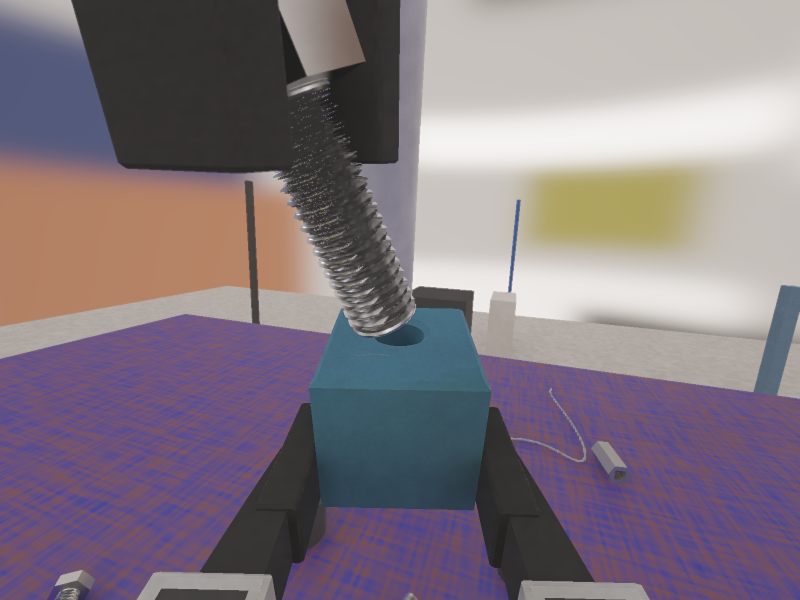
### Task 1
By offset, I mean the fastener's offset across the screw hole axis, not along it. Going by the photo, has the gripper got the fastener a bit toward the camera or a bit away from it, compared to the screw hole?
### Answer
A bit toward the camera, 21 mm.
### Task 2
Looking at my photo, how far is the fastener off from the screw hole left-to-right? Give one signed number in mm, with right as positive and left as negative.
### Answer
-3 mm
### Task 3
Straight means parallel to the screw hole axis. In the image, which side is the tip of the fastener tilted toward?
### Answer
Right
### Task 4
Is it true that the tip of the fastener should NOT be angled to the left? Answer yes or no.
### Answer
no
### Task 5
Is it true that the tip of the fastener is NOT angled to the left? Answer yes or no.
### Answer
yes
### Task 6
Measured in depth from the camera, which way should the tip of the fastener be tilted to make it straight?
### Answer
Toward the camera
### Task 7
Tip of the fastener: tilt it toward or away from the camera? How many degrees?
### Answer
Toward, 8°
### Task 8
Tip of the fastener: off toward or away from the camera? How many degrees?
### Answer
Away, 8°
